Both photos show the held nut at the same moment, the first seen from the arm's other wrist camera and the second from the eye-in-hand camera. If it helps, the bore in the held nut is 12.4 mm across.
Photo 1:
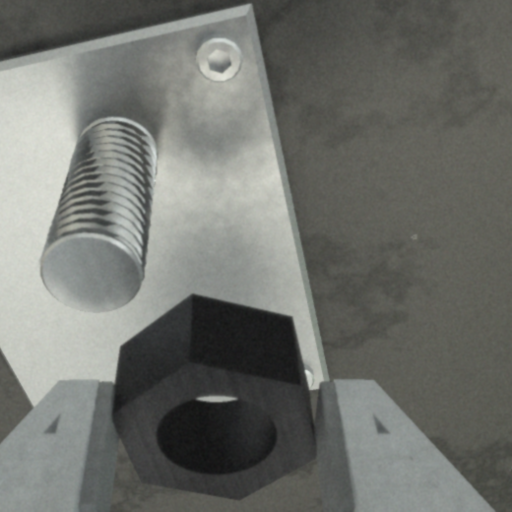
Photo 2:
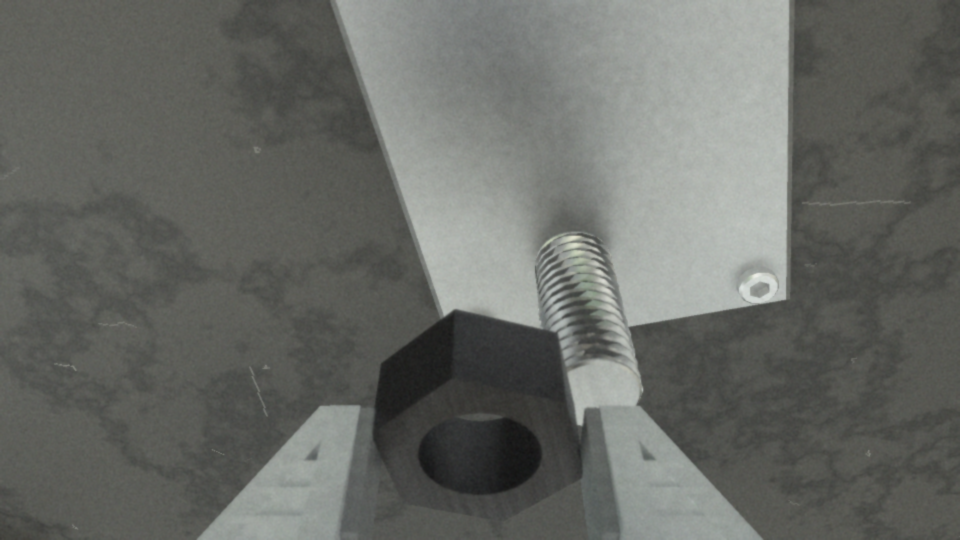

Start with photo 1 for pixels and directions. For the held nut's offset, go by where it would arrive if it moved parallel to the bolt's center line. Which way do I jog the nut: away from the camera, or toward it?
toward

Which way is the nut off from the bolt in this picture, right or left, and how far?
Right, 15.0 mm

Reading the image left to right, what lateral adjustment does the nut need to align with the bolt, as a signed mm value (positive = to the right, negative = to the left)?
-15.0 mm

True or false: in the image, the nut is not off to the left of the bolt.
True
